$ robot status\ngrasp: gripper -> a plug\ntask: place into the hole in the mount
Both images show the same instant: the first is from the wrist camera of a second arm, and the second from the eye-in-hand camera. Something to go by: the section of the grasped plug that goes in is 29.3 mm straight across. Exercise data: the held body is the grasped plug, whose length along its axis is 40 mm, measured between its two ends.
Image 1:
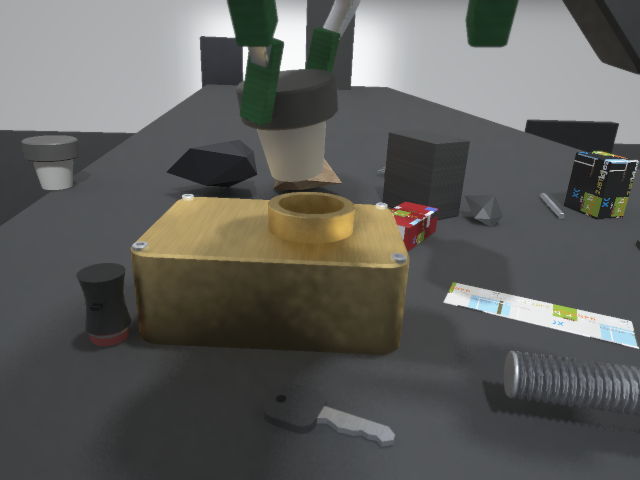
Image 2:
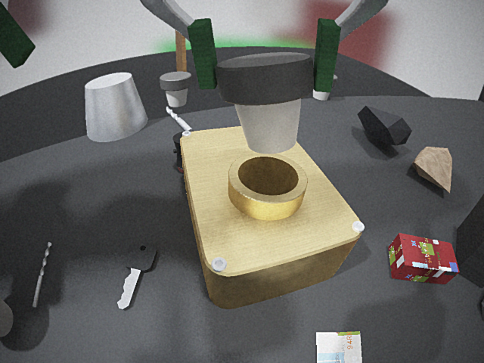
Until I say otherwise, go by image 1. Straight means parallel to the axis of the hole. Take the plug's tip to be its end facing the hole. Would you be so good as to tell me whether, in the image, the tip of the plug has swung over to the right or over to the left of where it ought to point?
It has swung 8° over to the right.
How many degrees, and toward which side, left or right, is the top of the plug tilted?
8 degrees, left
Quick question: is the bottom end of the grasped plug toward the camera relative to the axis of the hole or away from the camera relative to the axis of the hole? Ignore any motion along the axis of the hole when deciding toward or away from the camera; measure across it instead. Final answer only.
away
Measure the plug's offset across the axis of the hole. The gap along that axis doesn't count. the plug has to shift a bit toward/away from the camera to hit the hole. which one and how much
toward, 3.0 mm
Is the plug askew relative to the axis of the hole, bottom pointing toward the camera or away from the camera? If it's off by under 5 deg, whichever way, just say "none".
away
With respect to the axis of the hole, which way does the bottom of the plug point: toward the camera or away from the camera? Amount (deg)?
9 deg away
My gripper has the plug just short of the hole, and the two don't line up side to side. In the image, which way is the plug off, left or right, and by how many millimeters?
Left, 6.8 mm
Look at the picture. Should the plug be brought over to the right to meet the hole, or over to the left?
right
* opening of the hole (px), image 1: [311, 203]
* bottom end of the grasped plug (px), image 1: [297, 171]
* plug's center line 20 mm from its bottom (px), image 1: [291, 127]
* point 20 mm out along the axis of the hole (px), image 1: [313, 160]
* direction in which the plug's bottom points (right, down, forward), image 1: [0.10, 0.86, 0.51]
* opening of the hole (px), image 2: [268, 174]
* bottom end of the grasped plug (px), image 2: [271, 141]
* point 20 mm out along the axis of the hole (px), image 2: [273, 139]
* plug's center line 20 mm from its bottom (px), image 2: [267, 102]
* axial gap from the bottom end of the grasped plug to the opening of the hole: 14.1 mm
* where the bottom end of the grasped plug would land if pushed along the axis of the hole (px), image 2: [268, 165]
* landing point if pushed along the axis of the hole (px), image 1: [296, 201]
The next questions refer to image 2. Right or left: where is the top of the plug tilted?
left
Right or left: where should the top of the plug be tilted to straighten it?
right
